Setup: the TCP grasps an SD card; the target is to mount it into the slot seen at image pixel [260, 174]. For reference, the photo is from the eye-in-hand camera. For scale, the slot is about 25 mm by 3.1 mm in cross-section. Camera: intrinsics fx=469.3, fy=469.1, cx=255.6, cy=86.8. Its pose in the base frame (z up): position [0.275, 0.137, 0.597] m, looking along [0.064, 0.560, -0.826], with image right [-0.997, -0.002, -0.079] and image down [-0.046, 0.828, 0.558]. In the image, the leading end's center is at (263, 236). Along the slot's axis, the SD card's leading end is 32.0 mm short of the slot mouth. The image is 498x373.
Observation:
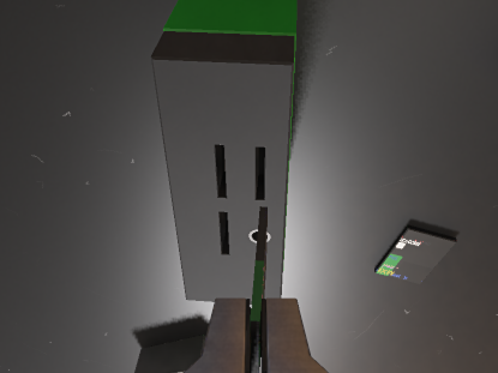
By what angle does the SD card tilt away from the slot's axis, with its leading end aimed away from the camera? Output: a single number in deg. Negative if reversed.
2
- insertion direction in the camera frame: [0.08, -0.56, 0.83]

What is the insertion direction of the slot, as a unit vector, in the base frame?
[0.00, 0.00, -1.00]
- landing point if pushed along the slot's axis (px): (269, 158)

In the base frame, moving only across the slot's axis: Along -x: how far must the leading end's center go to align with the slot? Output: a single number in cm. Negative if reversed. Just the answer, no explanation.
-0.32

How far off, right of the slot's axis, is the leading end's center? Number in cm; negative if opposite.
0.27

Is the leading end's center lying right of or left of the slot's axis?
right

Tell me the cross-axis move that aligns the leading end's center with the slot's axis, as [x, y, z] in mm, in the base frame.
[3.2, 7.8, 0.0]
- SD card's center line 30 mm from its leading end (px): (255, 342)

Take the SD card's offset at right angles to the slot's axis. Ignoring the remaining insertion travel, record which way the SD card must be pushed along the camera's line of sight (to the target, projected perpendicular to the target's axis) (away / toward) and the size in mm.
Away, 8.0 mm

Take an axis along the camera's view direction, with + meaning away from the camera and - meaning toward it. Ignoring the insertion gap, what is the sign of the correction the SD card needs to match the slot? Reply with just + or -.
+

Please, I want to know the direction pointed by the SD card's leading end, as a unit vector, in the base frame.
[0.01, 0.03, -1.00]
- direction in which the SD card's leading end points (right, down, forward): [0.07, -0.53, 0.84]
